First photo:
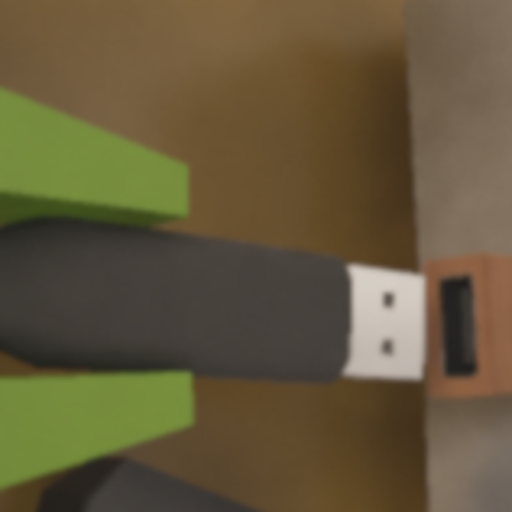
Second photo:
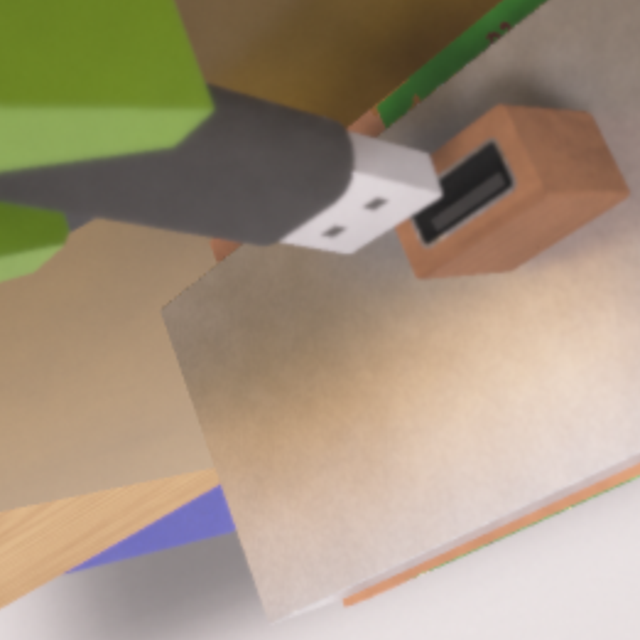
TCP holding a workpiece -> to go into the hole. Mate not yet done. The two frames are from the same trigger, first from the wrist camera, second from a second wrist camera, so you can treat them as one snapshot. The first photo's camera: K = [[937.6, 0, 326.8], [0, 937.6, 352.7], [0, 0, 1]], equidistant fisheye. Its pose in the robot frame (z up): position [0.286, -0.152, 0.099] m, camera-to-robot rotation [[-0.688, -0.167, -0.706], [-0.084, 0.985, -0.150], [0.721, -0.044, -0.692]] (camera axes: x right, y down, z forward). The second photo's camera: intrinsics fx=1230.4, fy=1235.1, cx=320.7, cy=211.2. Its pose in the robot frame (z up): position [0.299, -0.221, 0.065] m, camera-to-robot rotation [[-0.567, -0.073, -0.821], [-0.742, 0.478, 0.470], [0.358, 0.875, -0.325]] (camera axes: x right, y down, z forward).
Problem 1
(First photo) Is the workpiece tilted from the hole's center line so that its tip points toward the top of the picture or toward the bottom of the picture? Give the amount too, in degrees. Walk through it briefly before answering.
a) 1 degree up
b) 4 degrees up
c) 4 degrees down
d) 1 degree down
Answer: Tip at (411, 328)
30 mm back along its center line: (189, 305)
If it were straight, that would be at (213, 327)
The difference has a component of 21.9 px toward the top of the picture
At about 10.31 px/mm, that's 21.9 / 10.31 = 2.1 mm
Its tail end leans asin(2.1 / 30) = 4° that way, so its tip points toward the bottom of the picture
Answer: c

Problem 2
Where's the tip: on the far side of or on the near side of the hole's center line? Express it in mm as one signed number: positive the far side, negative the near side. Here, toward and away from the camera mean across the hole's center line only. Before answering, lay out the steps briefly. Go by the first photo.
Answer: The first photo: tip at (411, 328), hole at (458, 326)
The second photo: tip at (388, 205), hole at (458, 194)
Let g be the gap along the axis, d the offset away from the first photo's camera, and s the offset downward in the first photo
s ≈ 0.3 mm
In the first photo it looks 5.6 mm out along the axis: 0.58 g + 0.81 d = 5.6
In the second photo it looks 0.9 mm across the axis (down is positive): -0.91 d + 0.42 s = 0.9
Solving: g = 10.8 mm, d = -0.9 mm
Answer: -0.9

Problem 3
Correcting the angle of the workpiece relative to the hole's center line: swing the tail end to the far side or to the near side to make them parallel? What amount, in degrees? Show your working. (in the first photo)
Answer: If it were straight, the workpiece would be seen about 39° from end-on
It's seen about 47° from end-on
Its tail end leans 47 - 39 = 8° to the far side, so its tip points to the near side
Answer: near side, 8 degrees
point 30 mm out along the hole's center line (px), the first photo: (288, 324)
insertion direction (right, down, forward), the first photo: [0.69, -0.01, 0.72]
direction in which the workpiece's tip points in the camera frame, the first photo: [0.78, 0.06, 0.62]
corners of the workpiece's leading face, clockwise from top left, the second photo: (337, 213), (429, 152), (444, 195), (349, 255)
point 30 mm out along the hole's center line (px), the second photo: (233, 196)
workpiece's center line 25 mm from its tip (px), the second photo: (183, 158)
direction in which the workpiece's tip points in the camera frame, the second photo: [0.68, 0.14, 0.72]
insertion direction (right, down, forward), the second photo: [0.69, -0.01, 0.72]
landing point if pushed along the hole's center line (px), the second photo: (459, 203)
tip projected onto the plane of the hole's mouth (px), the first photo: (463, 328)
